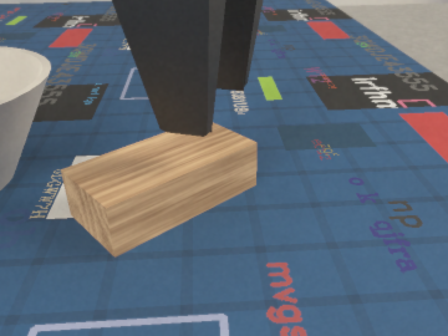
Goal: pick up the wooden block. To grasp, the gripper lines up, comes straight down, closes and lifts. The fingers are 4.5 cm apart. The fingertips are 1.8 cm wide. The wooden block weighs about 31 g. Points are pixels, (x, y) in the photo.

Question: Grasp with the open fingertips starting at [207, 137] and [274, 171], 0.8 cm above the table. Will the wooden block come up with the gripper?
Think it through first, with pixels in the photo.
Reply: Way in: clear.
The fingers overlap it by 1.3 cm from their tips.
Width at the pads: 3.4 cm
Once gripped, the pads press on it head-on.
Weight: about 31 g
Center of mass: [165, 178], 3.4 cm horizontally from the middle of where it's gripped
The pads can hold that.
Answer: Yes
